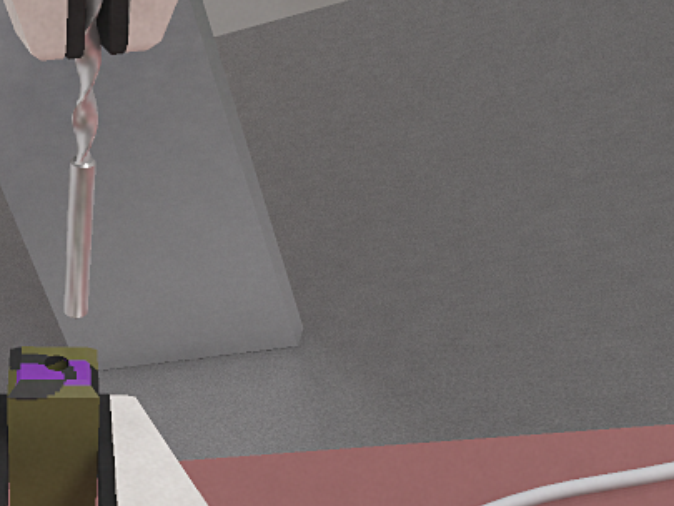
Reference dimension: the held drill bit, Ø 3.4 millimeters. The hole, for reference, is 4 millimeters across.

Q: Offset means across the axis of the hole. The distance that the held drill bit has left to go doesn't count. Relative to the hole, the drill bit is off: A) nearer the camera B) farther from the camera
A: A
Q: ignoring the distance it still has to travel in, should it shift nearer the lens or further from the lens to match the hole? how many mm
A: further from the lens, 8.8 mm
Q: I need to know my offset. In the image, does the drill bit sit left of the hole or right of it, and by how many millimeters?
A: Right of it, 2.7 mm
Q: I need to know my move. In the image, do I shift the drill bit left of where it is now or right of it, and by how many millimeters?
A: Left of it, 2.7 mm
